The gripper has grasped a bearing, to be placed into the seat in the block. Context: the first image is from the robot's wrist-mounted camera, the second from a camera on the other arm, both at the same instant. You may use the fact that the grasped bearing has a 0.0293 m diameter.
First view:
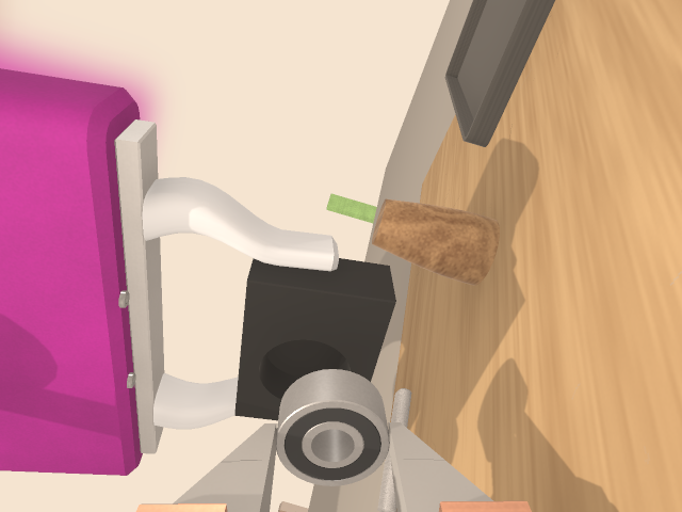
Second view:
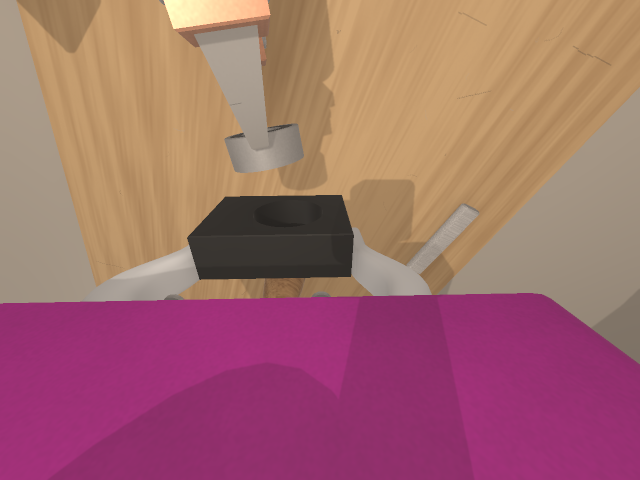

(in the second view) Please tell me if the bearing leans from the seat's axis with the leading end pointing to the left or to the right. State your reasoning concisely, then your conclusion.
Leading end at (269, 162)
10 mm back along its center line: (263, 136)
If it were straight, that would be at (267, 136)
The difference has a component of 4.0 px to the left
At about 2.56 px/mm, that's 4.0 / 2.56 = 1.6 mm
Its rear end leans asin(1.6 / 10) = 9° that way, so its leading end points to the right
Answer: right
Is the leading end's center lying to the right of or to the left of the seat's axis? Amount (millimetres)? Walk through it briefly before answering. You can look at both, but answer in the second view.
Leading end at (269, 162), seat at (288, 212)
Gap along the axis ≈ 19.3 mm
Pushed straight in, it lands at (274, 205)
Its miss has a component of 13.8 px to the left
Scale that way ≈ 2.29 px/mm
Offset = 13.8 / 2.29 = 6.0 mm
Answer: left, 6.0 mm
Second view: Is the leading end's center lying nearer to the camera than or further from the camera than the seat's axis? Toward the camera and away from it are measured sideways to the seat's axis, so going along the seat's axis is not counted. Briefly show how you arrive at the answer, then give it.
The second view: leading end at (269, 162), seat at (288, 212)
The first view: leading end at (332, 411), seat at (304, 374)
Let g be the gap along the axis, d the offset away from the second view's camera, and s the offset to the right in the second view
s ≈ -6.0 mm
In the second view it looks 21.1 mm out along the axis: 0.93 g + 0.38 d + 0.01 s = 21.1
In the first view it looks 8.4 mm across the axis (right is positive): 1.0 d + 0.06 s = 8.4
Solving: g = 19.2 mm, d = 8.8 mm
Answer: further
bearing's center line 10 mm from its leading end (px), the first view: (332, 439)
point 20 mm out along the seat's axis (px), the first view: (301, 427)
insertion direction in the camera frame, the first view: [0.01, -0.53, 0.85]
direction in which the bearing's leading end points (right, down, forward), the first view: [-0.01, -0.39, 0.92]
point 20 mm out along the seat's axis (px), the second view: (284, 164)
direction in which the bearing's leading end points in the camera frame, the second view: [0.16, 0.86, 0.49]
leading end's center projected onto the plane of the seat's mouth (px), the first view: (332, 361)
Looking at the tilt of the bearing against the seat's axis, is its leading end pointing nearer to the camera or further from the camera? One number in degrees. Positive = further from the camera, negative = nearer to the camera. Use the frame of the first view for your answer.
9
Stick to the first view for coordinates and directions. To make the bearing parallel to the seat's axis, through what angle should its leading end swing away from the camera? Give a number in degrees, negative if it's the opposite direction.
-9
